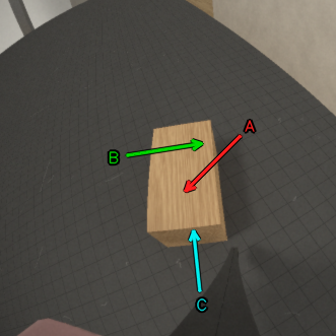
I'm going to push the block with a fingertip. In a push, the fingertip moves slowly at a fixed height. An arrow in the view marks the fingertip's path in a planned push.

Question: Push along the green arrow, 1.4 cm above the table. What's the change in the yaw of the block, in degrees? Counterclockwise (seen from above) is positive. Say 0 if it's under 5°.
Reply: -36
